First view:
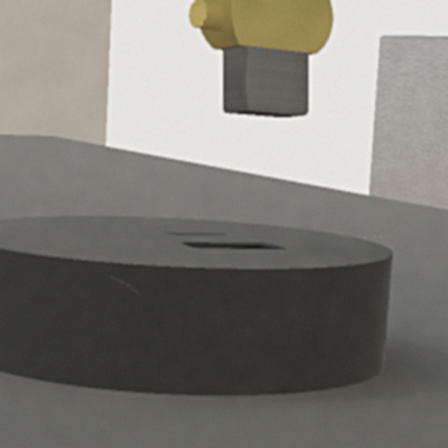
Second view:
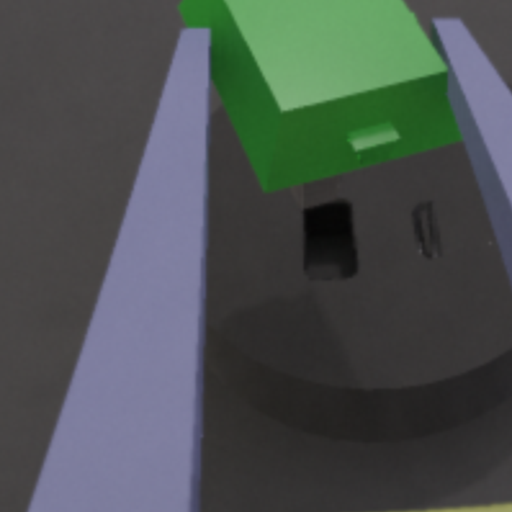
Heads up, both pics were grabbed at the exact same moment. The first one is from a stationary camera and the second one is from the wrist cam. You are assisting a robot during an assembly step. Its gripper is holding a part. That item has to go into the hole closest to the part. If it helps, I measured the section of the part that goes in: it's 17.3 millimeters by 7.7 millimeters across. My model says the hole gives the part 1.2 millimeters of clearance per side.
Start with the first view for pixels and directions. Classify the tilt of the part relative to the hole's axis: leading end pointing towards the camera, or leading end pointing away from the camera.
Towards
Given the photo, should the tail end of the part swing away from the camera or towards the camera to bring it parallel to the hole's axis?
Towards
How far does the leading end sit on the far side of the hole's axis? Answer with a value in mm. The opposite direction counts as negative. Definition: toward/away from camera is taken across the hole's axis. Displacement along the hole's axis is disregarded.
-2.8
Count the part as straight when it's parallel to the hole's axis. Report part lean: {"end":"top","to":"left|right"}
{"end":"top","to":"left"}
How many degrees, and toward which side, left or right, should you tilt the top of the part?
3 degrees, right
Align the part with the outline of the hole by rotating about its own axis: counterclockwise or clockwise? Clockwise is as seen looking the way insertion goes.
Clockwise
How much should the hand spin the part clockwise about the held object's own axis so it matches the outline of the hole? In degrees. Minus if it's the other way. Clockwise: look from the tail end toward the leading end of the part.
18
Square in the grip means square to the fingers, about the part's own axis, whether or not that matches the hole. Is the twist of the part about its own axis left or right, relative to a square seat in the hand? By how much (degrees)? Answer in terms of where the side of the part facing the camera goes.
Right, 19°
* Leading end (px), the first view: [265, 114]
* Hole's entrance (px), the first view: [233, 245]
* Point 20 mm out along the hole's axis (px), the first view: [238, 147]
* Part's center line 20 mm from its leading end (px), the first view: [266, 13]
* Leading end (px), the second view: [301, 172]
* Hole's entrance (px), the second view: [329, 238]
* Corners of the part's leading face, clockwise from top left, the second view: [267, 145], [303, 136], [336, 200], [299, 210]
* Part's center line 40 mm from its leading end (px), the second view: [322, 15]
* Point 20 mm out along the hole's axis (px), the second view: [325, 178]
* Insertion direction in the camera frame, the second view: [0.15, 0.75, 0.64]
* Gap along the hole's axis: 27.0 mm
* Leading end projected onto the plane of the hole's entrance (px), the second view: [308, 254]
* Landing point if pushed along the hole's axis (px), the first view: [258, 248]
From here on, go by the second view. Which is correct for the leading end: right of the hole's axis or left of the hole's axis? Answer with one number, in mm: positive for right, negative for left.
-4.5
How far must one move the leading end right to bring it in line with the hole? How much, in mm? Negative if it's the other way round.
4.5
